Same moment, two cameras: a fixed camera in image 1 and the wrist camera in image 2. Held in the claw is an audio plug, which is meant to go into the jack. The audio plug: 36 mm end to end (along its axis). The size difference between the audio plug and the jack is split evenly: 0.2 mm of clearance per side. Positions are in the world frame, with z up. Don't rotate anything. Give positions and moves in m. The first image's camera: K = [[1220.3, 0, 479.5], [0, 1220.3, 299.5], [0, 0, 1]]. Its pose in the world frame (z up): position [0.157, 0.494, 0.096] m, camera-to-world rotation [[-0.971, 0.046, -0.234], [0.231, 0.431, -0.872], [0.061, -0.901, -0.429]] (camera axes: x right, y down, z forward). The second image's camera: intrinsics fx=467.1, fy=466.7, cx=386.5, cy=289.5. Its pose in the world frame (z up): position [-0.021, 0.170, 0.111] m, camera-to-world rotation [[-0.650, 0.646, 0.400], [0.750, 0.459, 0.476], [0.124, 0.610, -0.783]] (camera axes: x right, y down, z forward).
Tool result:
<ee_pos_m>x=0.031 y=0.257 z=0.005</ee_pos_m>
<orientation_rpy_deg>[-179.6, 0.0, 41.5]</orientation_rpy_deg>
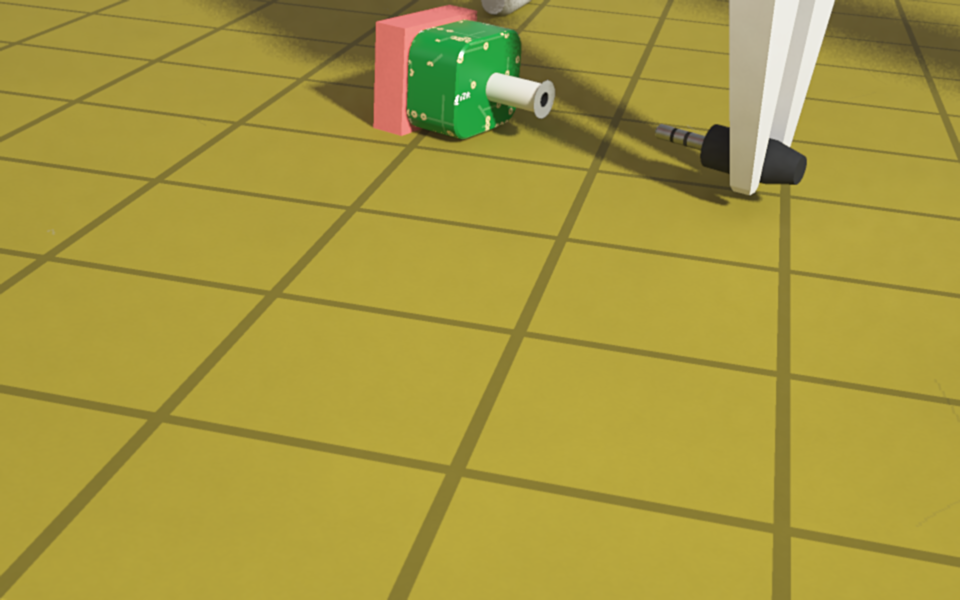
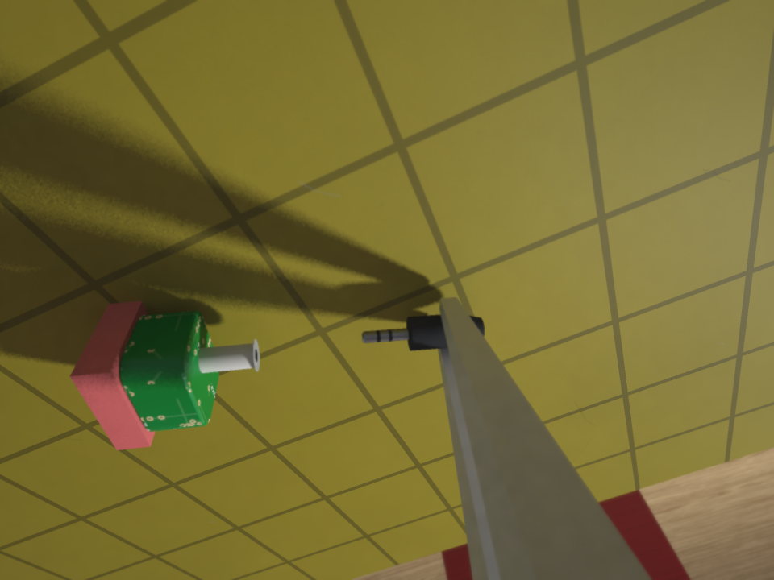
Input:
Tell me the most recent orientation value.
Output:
[-179.6, 0.0, 41.5]
